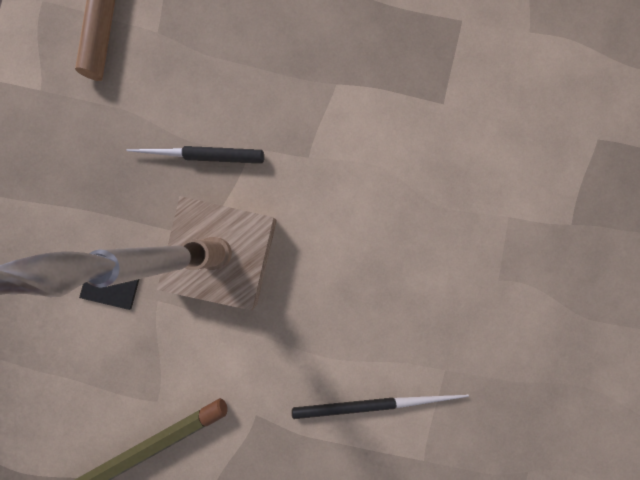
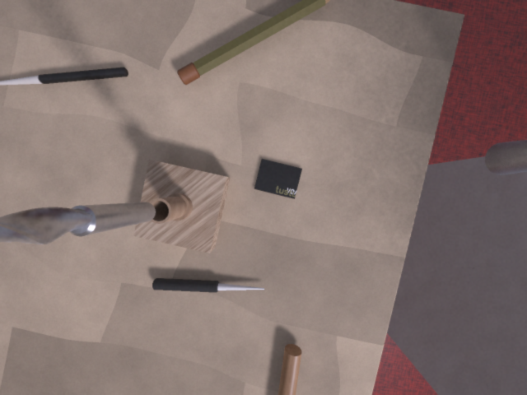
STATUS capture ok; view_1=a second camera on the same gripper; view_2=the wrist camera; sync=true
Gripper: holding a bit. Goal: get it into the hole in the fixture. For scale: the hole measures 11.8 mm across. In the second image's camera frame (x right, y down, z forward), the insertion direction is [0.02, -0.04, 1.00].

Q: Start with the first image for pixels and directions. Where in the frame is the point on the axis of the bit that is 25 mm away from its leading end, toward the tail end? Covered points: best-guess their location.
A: (141, 262)
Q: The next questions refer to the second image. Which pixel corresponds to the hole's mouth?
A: (158, 211)
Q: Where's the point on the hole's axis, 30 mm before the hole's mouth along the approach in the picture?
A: (125, 217)
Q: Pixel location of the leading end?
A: (146, 211)
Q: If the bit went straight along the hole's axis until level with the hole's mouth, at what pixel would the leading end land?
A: (158, 209)
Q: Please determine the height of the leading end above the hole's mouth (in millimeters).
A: 13.0 mm
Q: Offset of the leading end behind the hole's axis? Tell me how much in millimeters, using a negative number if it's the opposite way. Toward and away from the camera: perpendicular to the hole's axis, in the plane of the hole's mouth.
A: -0.2
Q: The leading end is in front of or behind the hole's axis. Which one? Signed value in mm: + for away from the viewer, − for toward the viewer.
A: -0.2
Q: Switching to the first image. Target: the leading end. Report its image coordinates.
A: (179, 257)
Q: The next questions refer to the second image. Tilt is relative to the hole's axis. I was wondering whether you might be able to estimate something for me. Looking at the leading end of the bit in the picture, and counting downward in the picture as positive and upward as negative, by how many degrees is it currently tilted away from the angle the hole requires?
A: +2°
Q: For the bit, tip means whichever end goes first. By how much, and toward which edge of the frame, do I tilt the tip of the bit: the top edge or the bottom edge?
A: 2° toward the top edge
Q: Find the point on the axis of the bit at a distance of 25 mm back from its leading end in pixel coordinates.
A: (114, 216)
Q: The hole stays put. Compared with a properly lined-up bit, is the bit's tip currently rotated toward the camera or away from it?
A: The tip is rotated 2° away from the camera.
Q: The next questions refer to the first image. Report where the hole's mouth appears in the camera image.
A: (192, 254)
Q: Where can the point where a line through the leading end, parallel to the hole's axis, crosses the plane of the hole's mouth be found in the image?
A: (192, 256)
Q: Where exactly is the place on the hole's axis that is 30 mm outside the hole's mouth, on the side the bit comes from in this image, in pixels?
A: (157, 256)
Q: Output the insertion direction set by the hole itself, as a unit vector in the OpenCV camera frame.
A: [-0.03, 0.03, 1.00]
